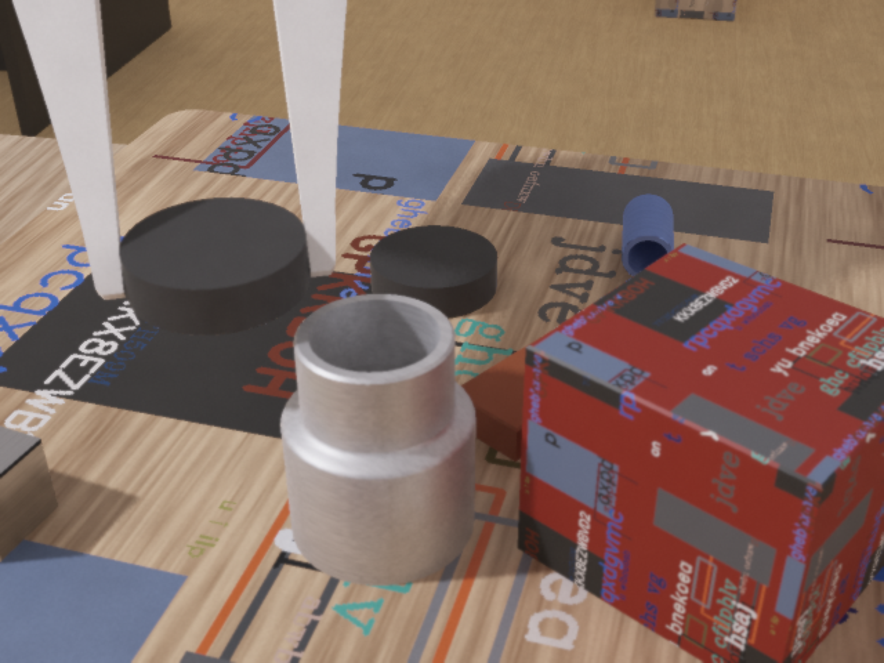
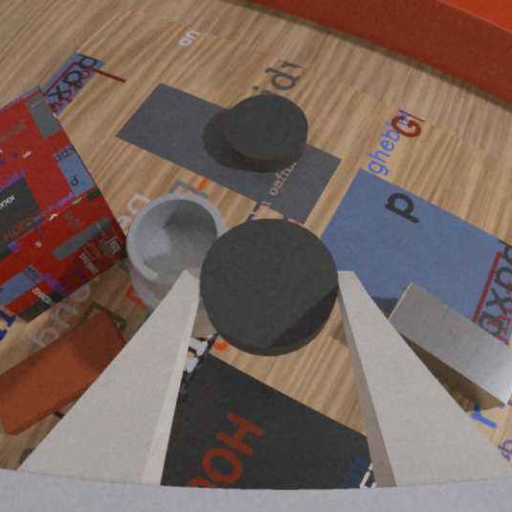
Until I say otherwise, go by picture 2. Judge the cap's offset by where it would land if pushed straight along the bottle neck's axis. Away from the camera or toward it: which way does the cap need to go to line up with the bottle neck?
away
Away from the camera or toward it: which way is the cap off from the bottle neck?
toward
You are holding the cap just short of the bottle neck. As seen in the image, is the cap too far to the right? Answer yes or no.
Yes
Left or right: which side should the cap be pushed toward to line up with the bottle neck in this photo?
left
